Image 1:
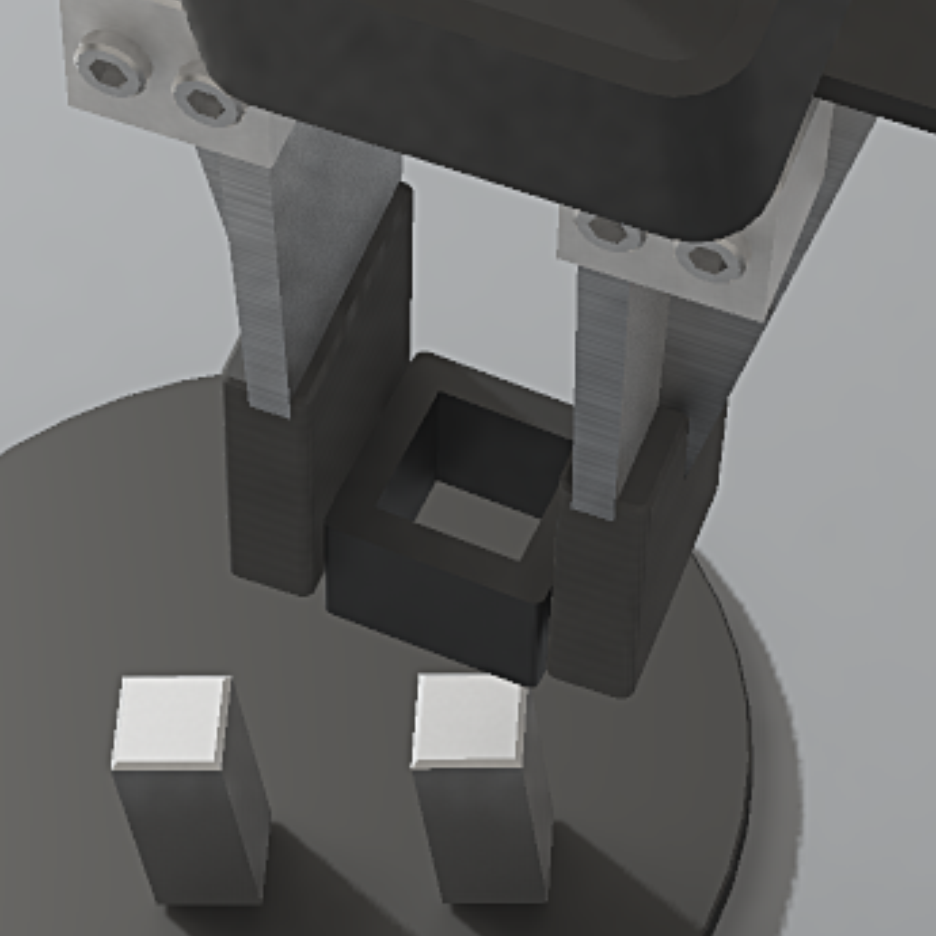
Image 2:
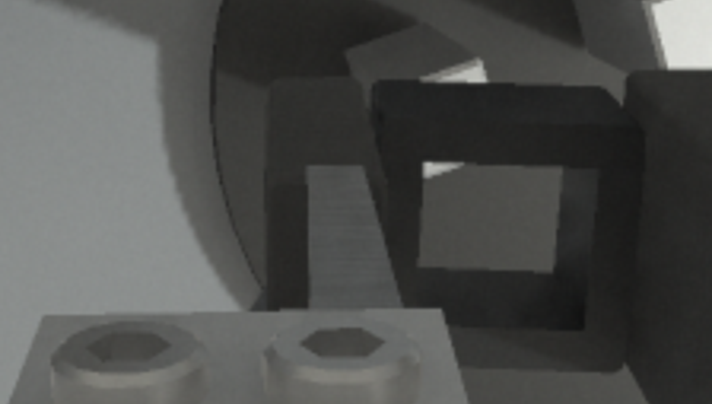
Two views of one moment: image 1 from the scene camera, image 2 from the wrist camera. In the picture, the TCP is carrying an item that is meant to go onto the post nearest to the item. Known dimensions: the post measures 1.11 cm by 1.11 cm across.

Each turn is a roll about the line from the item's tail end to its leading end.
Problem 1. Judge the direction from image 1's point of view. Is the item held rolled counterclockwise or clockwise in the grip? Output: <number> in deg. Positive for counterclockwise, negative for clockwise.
-3
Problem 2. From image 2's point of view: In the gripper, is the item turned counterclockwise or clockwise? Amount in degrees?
3 degrees clockwise
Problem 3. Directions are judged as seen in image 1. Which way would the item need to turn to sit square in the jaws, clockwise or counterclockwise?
counterclockwise
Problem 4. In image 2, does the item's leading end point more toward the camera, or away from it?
away
